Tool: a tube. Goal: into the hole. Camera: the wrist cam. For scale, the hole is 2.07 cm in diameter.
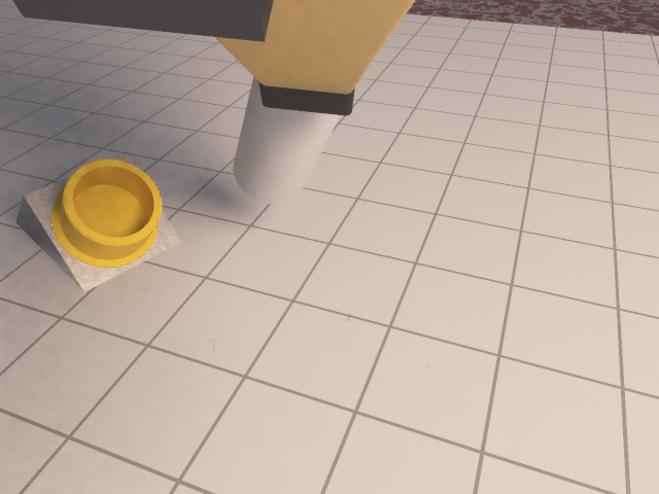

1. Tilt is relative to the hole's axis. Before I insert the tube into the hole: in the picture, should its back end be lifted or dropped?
Dropped

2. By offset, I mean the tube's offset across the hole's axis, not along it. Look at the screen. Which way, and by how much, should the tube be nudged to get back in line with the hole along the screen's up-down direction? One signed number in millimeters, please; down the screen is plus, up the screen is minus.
+8.5 mm

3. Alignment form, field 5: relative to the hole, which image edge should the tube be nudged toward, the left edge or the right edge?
Left edge

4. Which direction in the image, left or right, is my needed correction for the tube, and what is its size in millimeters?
Left, 36.1 mm

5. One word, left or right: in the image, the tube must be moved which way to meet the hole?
left

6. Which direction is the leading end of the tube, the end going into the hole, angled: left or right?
right
